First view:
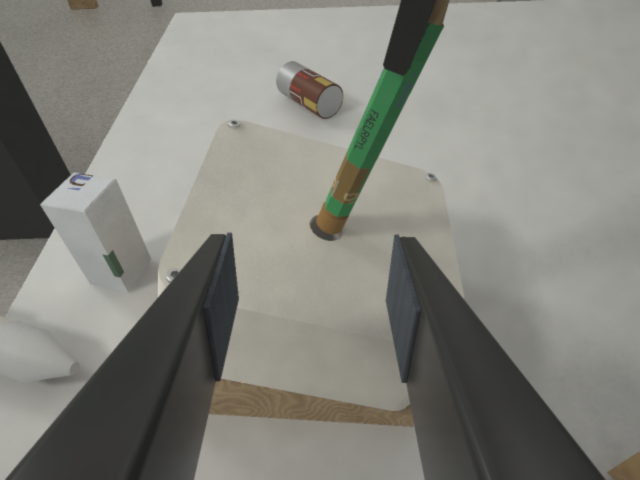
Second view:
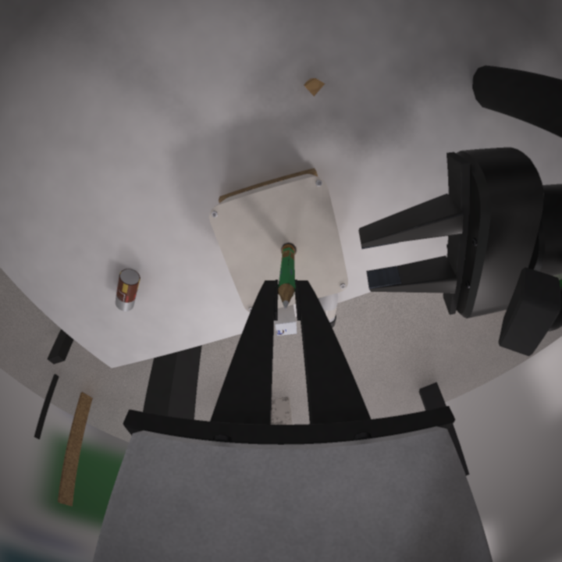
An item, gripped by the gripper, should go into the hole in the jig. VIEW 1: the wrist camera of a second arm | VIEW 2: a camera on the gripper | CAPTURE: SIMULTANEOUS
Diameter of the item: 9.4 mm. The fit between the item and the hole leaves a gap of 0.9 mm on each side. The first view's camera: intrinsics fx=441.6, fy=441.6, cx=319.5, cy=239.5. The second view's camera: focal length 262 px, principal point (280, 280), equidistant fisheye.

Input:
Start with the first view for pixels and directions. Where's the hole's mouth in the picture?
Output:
(327, 227)
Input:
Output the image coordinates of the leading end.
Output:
(328, 226)
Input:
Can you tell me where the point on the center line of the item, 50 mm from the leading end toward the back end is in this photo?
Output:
(389, 97)
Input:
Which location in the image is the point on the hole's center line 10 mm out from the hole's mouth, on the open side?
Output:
(335, 206)
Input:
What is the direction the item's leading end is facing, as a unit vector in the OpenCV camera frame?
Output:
[-0.31, 0.67, 0.68]
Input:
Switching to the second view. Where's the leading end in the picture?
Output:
(288, 249)
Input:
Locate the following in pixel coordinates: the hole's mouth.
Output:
(288, 250)
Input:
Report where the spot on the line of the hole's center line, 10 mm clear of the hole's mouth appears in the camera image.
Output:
(289, 254)
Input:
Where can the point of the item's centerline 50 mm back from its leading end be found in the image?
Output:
(287, 274)
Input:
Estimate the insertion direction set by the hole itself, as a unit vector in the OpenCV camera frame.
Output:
[0.00, -0.44, 0.90]
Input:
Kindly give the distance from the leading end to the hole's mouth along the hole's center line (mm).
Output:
0.4 mm
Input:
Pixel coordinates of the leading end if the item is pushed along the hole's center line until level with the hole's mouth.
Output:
(288, 249)
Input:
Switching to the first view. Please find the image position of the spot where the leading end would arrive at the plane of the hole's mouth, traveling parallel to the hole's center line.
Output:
(328, 226)
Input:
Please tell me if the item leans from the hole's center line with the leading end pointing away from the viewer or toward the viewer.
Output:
Toward
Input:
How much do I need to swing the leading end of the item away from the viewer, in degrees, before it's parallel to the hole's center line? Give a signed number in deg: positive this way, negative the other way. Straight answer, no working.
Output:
2
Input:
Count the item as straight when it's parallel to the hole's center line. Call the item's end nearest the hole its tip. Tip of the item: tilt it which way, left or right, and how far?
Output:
2° to the right
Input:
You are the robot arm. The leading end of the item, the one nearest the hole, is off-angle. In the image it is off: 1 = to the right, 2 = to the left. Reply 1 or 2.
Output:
2
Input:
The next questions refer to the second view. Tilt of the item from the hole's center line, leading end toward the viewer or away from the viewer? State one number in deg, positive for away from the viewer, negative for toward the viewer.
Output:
3
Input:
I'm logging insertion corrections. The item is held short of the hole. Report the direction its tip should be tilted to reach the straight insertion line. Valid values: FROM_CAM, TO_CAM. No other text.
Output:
TO_CAM
